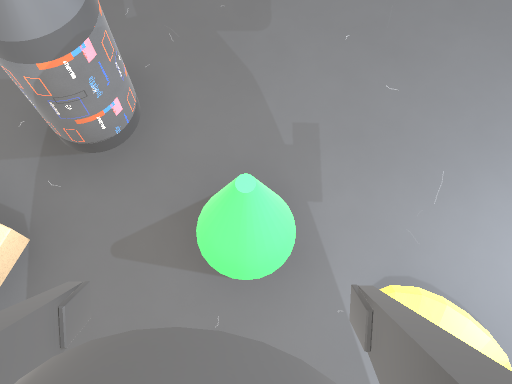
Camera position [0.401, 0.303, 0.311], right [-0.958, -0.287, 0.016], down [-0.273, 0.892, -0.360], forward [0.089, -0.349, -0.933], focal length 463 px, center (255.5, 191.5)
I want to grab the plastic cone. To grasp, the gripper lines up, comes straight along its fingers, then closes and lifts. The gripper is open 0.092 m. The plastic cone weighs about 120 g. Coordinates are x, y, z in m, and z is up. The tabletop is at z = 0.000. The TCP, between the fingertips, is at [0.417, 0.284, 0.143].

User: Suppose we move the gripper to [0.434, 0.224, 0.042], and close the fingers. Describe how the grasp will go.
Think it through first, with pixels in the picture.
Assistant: Open fingertips: [157, 218] and [308, 220]
Their height above the table: 0.042 m
Way in: clear.
The fingers overlap it by 0.025 m from their tips.
Width at the pads: 0.038 m
Once gripped, the pads press on it about 20° from head-on.
Weight: about 120 g
Center of mass: [246, 219]
The pads can hold that.
Answer: It's held firmly, and lifts cleanly.
